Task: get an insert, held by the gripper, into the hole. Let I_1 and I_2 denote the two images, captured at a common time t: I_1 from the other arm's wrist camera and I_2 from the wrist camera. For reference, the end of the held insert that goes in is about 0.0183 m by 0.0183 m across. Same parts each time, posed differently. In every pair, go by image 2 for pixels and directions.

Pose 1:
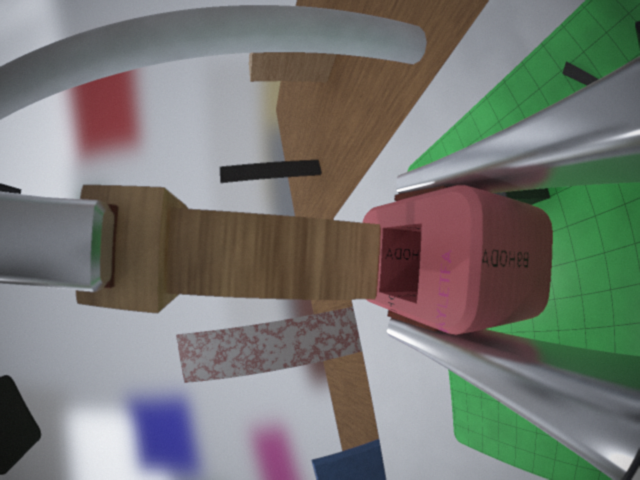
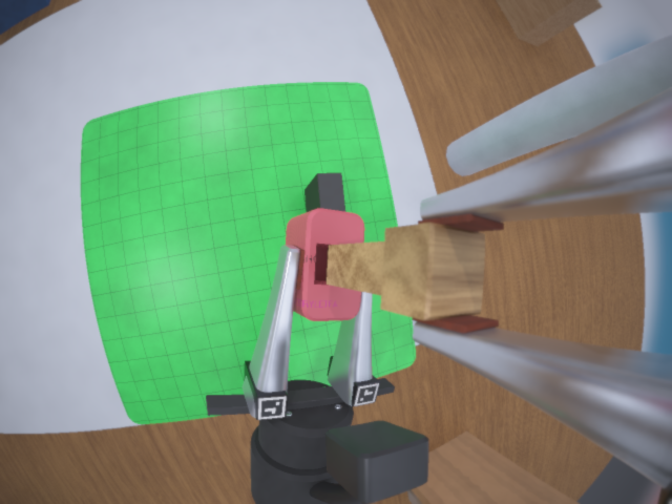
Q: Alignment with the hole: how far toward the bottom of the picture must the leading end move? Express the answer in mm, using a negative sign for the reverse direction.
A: 0
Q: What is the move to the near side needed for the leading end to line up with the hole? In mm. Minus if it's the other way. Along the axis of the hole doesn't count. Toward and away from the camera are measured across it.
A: 0
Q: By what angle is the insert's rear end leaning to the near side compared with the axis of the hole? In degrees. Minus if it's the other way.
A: 0
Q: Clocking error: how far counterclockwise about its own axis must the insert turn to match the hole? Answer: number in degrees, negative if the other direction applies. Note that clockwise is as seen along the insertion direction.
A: 0
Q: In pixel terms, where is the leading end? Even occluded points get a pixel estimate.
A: (343, 265)
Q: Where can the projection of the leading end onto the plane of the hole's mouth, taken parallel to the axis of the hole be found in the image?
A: (333, 264)
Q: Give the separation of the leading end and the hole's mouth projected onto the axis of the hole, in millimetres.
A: 11

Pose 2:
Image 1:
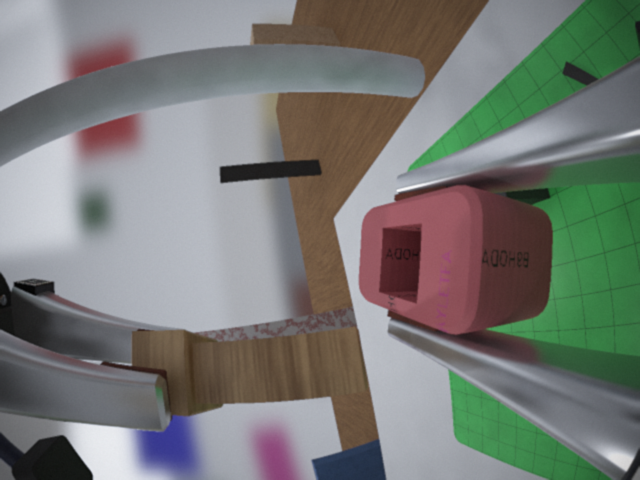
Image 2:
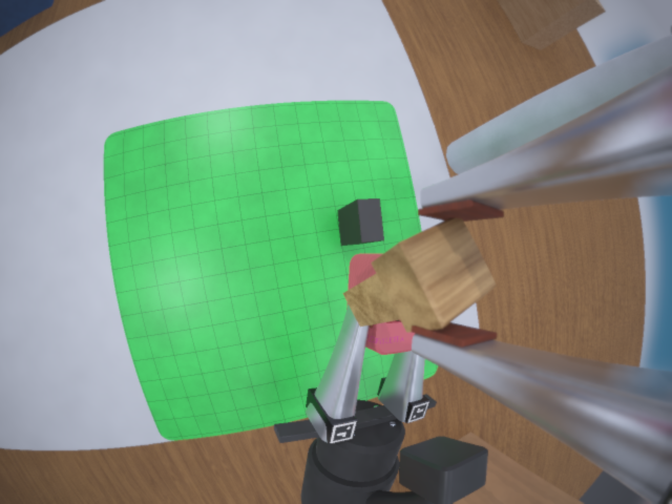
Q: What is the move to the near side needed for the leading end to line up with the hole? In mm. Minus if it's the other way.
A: -30
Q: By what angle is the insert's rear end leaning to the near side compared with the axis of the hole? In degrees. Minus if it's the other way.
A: 15
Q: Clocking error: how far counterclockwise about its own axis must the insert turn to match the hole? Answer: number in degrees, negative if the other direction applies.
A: -26
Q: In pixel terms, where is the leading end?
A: (366, 302)
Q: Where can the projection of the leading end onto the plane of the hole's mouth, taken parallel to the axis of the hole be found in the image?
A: (357, 299)
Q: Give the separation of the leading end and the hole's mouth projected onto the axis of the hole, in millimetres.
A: 8

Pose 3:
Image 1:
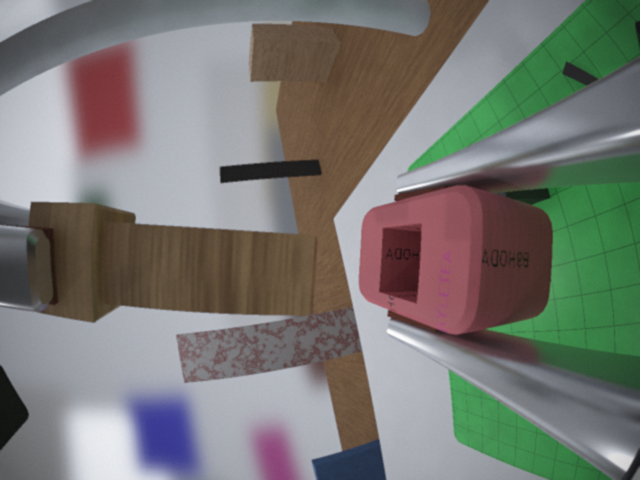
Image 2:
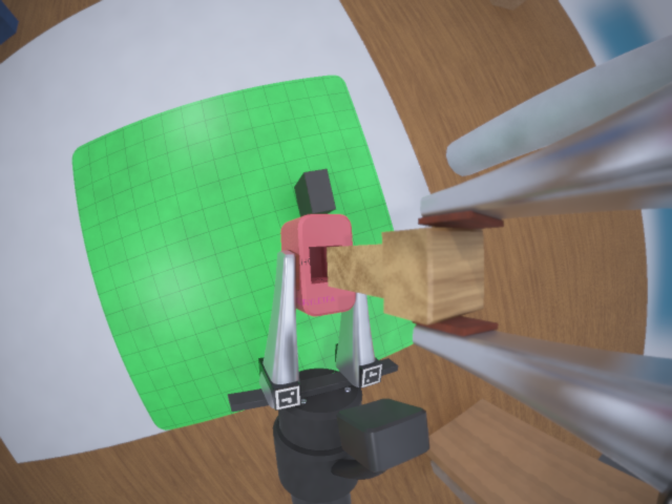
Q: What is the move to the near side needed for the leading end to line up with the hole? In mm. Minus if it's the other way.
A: -4
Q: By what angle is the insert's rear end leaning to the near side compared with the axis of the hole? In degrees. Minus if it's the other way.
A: 0
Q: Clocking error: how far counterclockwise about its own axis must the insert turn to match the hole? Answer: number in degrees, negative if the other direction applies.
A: 2
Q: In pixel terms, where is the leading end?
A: (343, 265)
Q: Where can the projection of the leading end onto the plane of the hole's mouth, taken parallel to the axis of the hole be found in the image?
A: (321, 264)
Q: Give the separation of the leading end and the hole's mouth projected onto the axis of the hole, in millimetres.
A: 27

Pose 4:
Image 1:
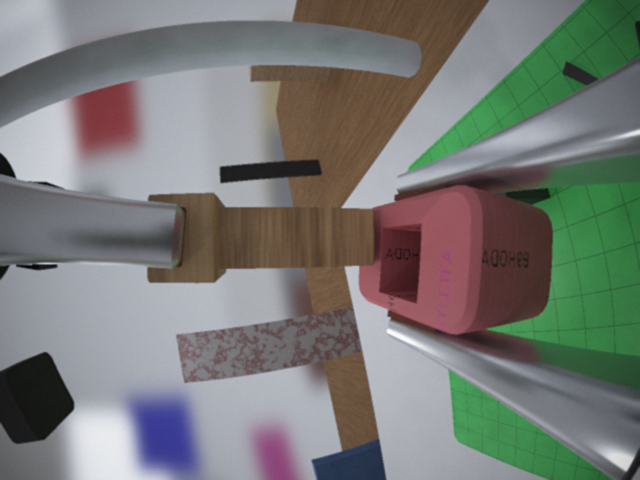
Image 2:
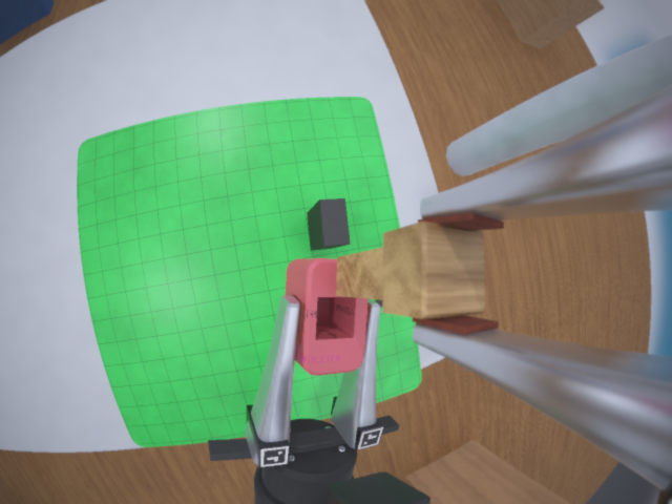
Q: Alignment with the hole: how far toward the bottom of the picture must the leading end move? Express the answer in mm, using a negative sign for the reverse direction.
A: 21
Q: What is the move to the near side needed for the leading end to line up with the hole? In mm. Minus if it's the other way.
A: 3
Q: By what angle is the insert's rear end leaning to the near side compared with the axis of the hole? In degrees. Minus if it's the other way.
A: 5
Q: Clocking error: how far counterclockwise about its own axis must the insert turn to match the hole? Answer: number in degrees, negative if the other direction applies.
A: 0
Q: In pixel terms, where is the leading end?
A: (353, 277)
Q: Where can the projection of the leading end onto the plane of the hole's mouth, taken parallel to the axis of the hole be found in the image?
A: (352, 277)
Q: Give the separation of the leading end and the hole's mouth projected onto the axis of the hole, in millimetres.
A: 1

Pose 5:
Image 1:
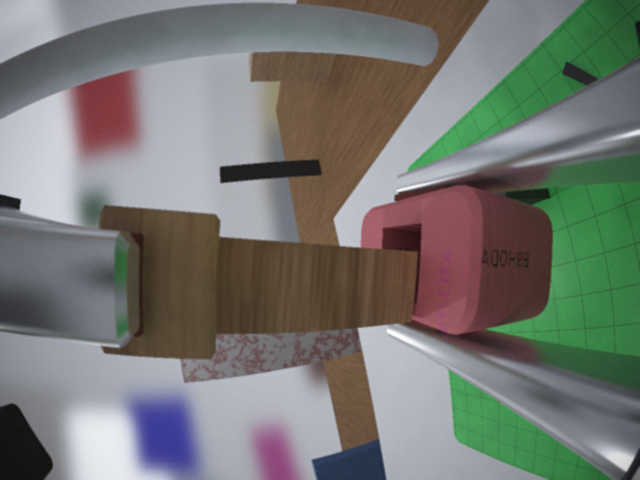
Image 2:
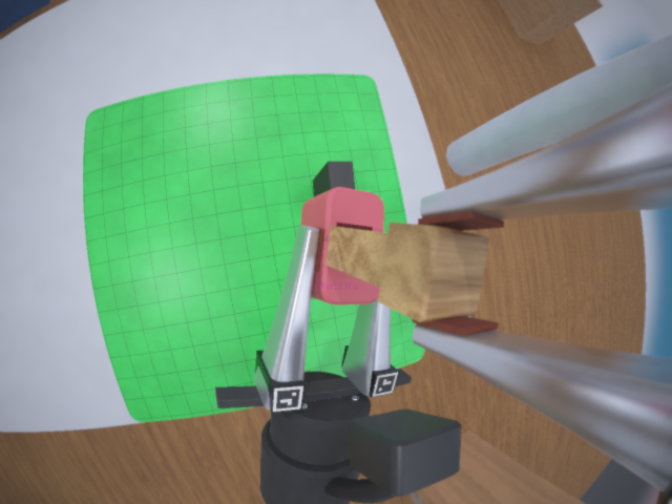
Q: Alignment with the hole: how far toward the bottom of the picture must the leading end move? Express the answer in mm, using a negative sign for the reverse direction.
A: 0
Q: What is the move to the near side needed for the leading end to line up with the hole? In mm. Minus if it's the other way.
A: -6
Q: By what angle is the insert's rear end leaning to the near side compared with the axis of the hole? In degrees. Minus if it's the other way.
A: 1
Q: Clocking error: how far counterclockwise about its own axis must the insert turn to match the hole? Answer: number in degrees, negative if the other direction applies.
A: 0
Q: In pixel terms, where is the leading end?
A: (344, 246)
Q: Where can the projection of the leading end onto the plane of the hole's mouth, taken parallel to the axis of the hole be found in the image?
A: (343, 246)
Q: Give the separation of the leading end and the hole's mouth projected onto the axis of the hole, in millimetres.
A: 1
